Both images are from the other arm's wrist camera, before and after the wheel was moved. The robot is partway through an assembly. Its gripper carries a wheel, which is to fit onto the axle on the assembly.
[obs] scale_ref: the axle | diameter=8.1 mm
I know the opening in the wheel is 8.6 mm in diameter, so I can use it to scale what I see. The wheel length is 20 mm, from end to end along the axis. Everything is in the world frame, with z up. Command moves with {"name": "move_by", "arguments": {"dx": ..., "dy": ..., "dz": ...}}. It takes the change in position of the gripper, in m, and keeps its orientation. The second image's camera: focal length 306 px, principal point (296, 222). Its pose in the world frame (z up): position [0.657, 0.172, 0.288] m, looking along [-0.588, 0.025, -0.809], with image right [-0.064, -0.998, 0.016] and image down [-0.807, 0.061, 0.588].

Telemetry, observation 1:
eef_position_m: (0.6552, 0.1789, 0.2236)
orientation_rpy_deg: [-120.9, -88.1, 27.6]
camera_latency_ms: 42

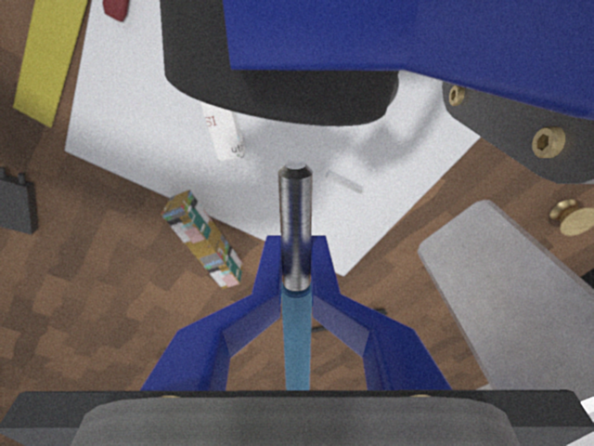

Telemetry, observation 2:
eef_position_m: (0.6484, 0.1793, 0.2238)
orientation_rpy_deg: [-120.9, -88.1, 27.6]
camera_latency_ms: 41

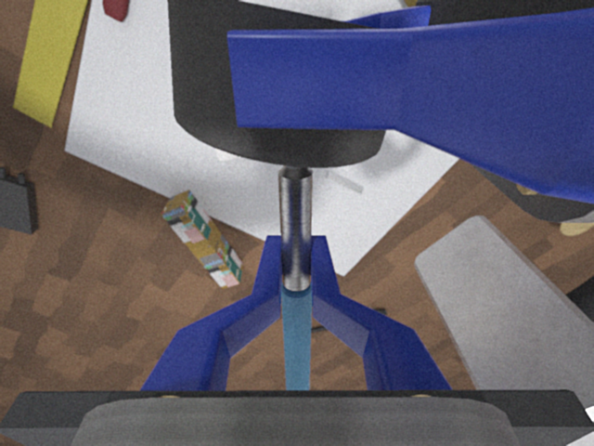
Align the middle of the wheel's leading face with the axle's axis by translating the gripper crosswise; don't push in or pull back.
{"name": "move_by", "arguments": {"dx": -0.0002, "dy": -0.0029, "dz": 0.0001}}
